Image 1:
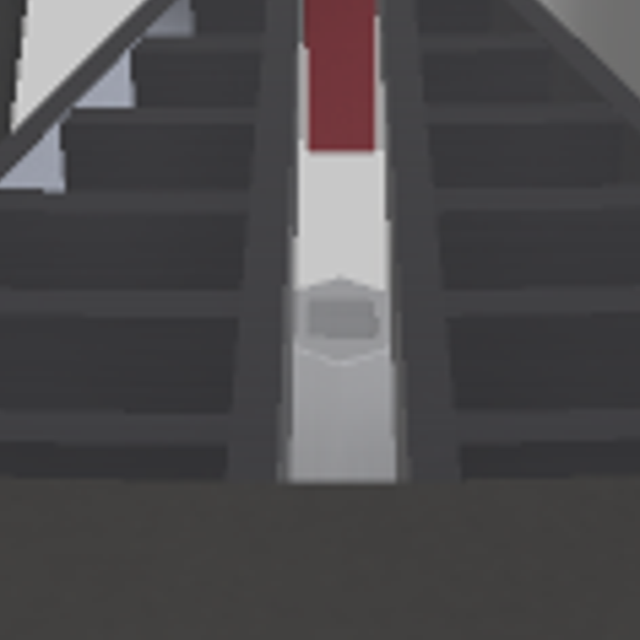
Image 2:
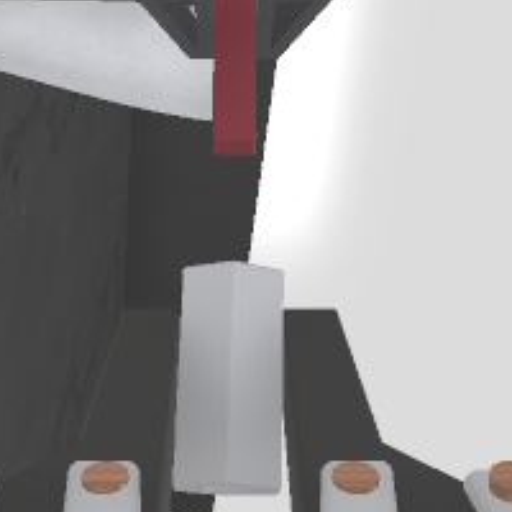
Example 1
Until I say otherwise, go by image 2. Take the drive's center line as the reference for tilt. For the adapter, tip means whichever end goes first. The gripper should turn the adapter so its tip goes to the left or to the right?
So the tip goes to the left.
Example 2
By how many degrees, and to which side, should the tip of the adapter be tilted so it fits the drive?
1.9° to the left
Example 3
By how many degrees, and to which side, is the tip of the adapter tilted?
1.9° to the right
